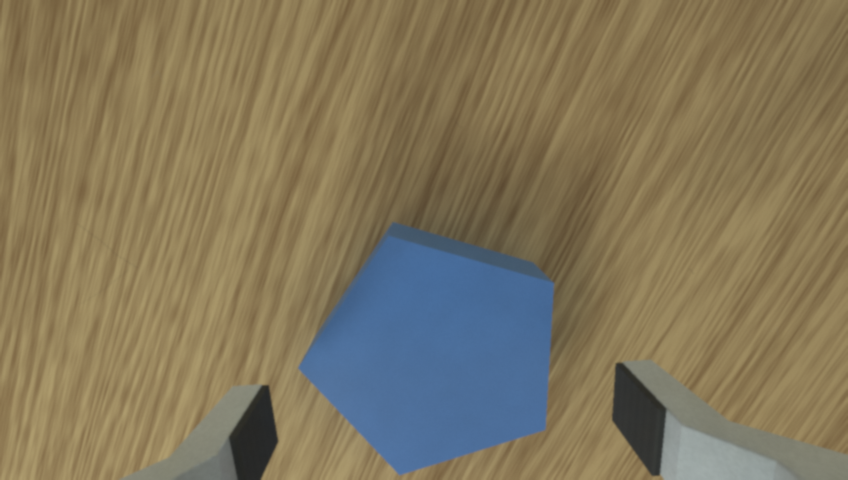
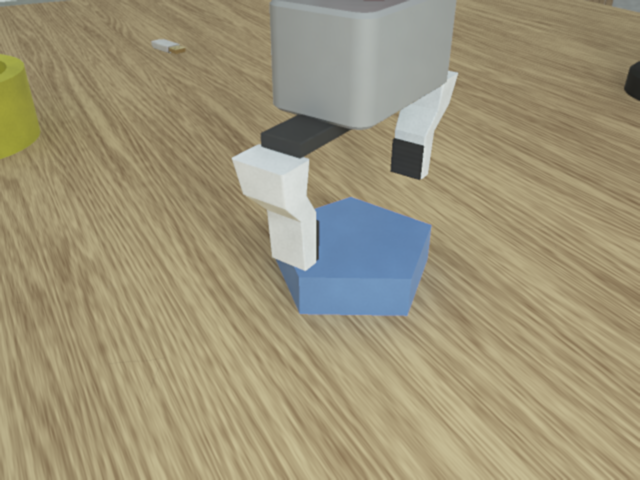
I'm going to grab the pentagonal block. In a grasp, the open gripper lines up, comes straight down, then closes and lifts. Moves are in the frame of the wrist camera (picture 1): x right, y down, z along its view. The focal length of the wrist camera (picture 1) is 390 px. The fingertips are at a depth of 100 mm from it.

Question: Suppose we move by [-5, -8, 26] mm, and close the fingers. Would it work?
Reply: Yes

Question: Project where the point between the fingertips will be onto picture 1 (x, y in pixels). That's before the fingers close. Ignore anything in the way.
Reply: [425, 345]

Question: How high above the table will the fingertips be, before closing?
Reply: 8 mm

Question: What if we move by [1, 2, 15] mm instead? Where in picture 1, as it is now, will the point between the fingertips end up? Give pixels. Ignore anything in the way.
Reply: [445, 386]

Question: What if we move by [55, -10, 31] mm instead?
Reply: [603, 332]
